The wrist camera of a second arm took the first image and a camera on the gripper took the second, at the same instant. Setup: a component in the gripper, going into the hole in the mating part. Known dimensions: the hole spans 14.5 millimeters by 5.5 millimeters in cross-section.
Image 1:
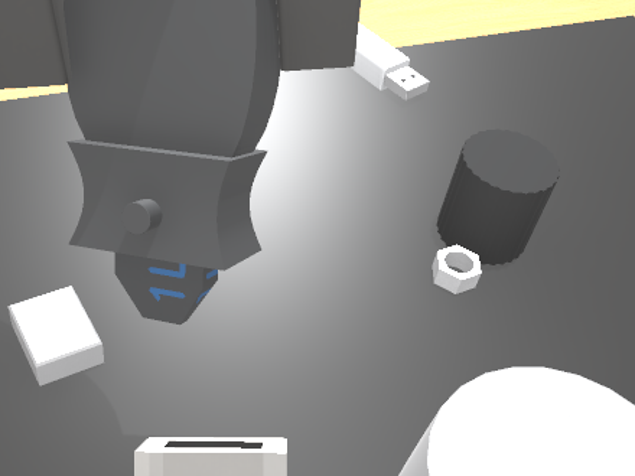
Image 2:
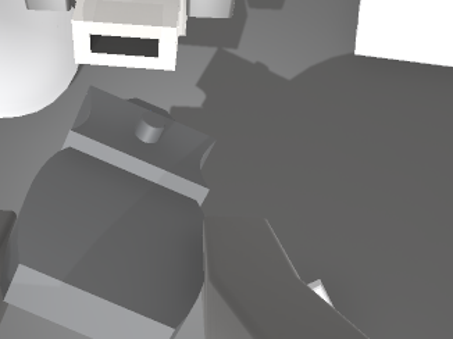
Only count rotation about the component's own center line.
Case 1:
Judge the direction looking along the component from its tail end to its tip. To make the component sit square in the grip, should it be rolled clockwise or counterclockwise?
Counterclockwise
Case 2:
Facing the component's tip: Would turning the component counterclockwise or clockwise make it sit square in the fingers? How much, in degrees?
Clockwise, 21.0°
